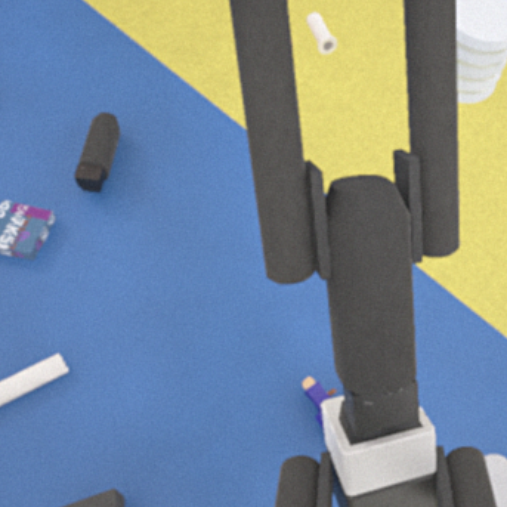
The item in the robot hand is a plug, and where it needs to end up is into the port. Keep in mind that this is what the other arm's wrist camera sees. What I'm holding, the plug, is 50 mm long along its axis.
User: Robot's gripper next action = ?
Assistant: Move the plug 0.5 mm left and 2.0 mm away from the camera. Then push it straight in.
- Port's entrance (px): (375, 414)
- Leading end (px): (377, 409)
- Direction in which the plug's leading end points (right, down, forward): [0.05, 0.93, 0.36]
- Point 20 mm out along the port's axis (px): (369, 333)
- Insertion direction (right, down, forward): [0.06, 0.93, 0.36]
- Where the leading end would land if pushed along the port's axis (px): (378, 419)
